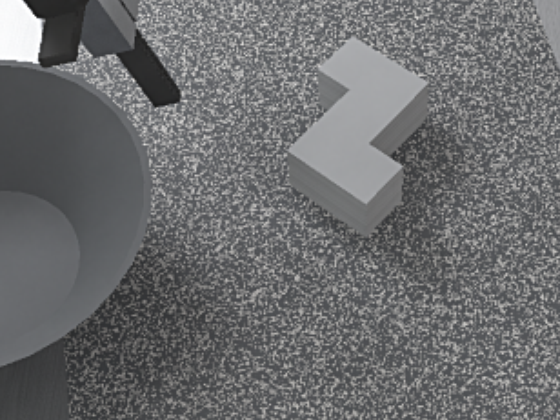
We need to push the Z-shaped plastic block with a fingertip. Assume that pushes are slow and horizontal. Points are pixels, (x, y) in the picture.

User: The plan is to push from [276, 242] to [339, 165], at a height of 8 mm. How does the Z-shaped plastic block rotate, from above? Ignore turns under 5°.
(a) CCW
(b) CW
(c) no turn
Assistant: c
